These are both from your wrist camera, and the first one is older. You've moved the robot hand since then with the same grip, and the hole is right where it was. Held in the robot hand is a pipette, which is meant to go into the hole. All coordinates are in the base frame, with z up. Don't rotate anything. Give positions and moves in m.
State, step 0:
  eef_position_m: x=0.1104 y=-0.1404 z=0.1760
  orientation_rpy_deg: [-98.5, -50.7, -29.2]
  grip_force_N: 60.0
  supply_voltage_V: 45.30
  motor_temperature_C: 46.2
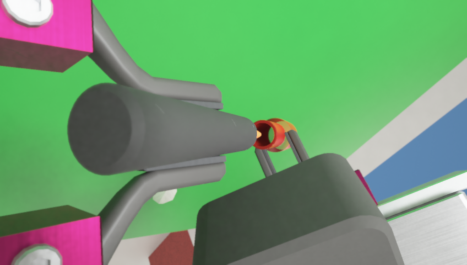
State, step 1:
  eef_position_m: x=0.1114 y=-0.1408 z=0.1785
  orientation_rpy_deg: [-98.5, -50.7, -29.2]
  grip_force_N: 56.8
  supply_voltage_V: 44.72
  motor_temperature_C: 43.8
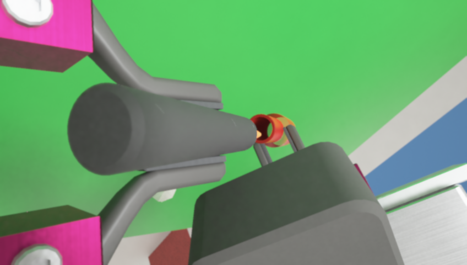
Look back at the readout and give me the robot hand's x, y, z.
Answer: x=0.1114 y=-0.1408 z=0.1785
